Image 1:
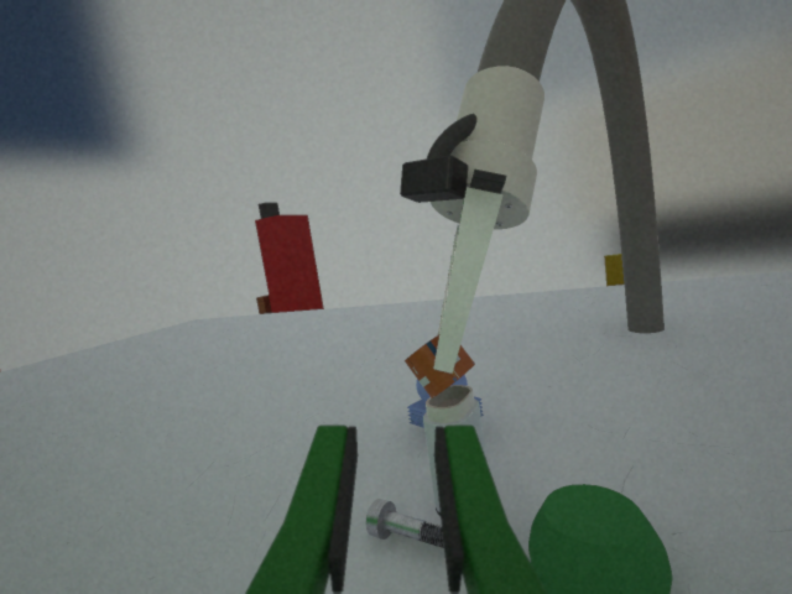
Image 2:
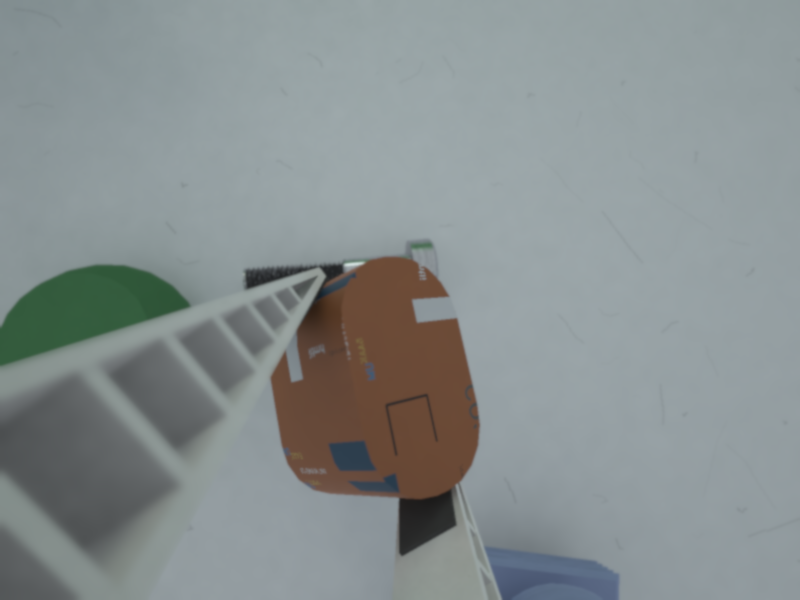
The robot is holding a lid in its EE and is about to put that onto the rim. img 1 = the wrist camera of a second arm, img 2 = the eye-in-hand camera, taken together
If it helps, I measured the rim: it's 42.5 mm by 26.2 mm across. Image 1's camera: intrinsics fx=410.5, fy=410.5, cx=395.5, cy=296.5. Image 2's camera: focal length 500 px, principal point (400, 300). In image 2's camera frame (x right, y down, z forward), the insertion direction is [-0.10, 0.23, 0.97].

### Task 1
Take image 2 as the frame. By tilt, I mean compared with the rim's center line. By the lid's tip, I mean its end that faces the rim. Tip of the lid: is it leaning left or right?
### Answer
Left.

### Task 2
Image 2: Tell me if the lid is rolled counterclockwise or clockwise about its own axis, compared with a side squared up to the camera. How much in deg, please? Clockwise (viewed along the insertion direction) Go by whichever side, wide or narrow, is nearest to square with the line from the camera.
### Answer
clockwise, 1°

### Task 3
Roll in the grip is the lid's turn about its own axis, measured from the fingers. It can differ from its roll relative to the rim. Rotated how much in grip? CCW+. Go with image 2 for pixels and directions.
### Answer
-31°

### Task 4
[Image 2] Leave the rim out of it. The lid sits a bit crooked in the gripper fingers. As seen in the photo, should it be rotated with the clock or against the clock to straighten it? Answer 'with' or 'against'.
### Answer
against

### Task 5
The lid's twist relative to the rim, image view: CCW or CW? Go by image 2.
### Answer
CCW

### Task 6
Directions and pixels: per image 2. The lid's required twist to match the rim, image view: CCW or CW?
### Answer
CW

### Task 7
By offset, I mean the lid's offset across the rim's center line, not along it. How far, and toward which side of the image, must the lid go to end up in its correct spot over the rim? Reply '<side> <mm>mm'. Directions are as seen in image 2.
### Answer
right 4.8mm

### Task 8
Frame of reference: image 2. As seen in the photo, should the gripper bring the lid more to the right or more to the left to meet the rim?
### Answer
It should bring it more to the right.

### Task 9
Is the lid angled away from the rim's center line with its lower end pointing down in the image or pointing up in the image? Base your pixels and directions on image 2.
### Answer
down

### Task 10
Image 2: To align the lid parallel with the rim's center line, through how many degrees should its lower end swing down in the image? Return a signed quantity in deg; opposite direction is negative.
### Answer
-4

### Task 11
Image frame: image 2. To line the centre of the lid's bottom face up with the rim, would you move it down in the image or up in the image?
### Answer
up

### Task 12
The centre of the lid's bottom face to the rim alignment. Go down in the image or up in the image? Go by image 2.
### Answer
up
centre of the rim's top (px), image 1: (449, 396)
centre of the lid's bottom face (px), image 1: (454, 380)
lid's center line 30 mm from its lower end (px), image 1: (428, 345)
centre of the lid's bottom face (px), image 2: (331, 389)
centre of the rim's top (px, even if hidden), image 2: (351, 388)
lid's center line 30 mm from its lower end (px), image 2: (412, 371)
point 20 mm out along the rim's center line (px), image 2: (351, 383)
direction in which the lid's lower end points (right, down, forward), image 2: [-0.64, 0.25, 0.73]
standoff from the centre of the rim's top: 11.4 mm
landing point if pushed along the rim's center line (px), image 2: (332, 392)
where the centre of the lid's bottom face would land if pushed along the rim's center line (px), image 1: (456, 396)
